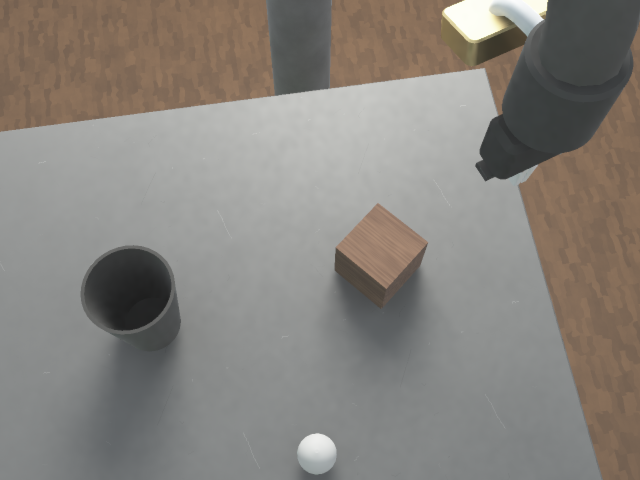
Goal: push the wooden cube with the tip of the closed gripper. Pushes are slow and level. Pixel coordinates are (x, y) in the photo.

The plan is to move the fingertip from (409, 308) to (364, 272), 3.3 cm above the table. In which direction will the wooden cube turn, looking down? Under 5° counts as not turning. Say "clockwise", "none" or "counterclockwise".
clockwise
